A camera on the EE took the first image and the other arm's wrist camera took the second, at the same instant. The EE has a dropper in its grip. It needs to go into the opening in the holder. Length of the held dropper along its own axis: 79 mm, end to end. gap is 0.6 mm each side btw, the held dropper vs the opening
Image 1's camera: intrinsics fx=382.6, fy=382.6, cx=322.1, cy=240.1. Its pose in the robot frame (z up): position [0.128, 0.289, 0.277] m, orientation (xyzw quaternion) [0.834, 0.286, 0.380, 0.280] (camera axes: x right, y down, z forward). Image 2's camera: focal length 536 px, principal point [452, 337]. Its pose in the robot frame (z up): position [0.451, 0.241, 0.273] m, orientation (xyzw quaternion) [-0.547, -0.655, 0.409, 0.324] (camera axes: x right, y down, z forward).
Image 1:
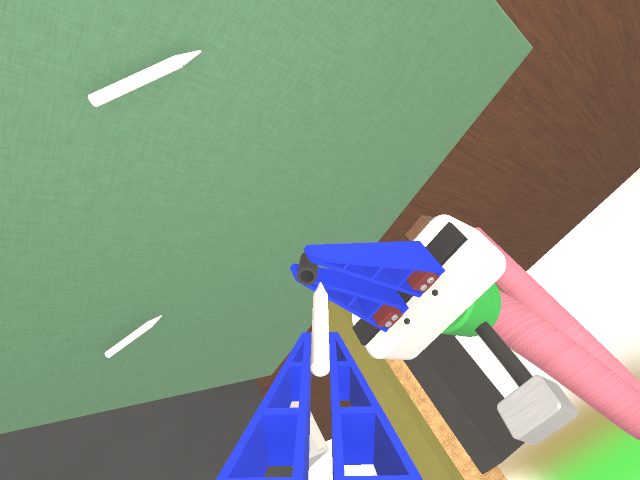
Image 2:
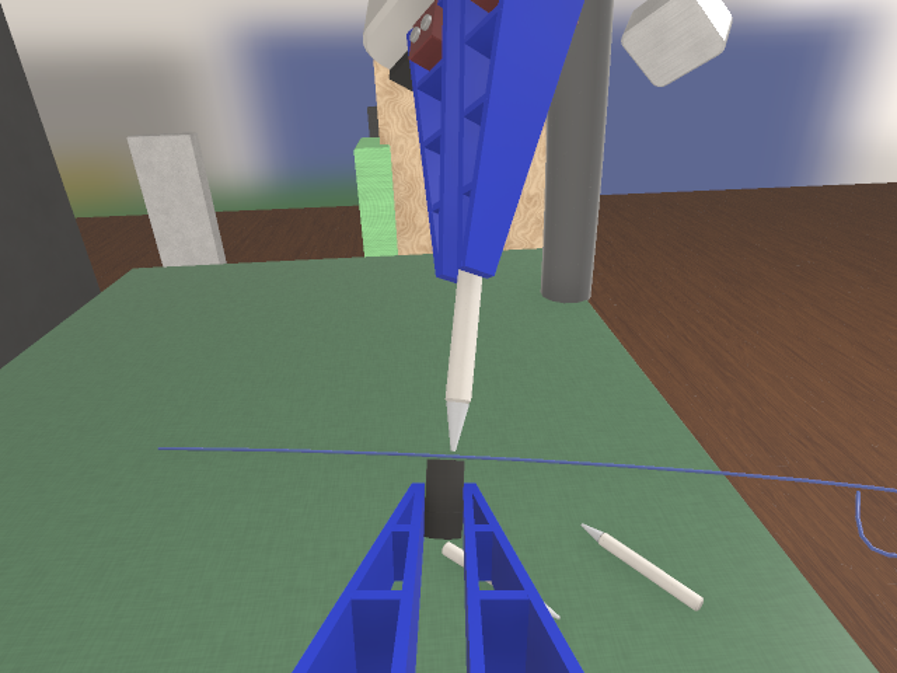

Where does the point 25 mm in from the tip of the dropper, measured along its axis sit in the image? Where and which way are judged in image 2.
[460, 373]
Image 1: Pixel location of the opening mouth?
[306, 276]
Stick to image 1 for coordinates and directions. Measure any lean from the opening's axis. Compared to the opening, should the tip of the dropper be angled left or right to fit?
Right.
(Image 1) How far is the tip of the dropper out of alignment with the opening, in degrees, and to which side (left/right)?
2 degrees, left
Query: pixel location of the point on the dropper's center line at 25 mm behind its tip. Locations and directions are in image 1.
[320, 303]
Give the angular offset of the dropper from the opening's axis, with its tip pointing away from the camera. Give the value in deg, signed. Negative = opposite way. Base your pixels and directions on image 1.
+3
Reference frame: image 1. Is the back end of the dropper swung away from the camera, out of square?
No
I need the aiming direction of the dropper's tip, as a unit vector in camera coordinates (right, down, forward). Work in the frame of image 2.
[-0.10, 0.97, -0.22]
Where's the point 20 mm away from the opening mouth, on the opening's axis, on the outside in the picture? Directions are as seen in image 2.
[448, 399]
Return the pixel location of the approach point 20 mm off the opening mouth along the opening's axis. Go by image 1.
[304, 293]
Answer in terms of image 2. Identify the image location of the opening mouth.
[445, 459]
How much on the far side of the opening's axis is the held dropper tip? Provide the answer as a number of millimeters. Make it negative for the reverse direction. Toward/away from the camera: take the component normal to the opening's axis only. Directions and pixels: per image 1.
+2.1
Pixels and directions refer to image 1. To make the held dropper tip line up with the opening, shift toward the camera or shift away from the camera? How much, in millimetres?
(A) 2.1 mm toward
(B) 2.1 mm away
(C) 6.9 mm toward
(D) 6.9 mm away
A
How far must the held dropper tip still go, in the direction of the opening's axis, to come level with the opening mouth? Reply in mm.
2.8 mm
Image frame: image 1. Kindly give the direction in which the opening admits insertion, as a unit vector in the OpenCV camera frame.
[0.03, -0.40, 0.92]
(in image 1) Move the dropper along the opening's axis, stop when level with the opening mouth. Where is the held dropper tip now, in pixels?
[320, 280]
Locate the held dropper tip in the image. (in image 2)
[453, 451]
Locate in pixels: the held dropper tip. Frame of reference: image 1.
[320, 283]
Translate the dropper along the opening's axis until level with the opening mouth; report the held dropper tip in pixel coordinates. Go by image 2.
[452, 460]
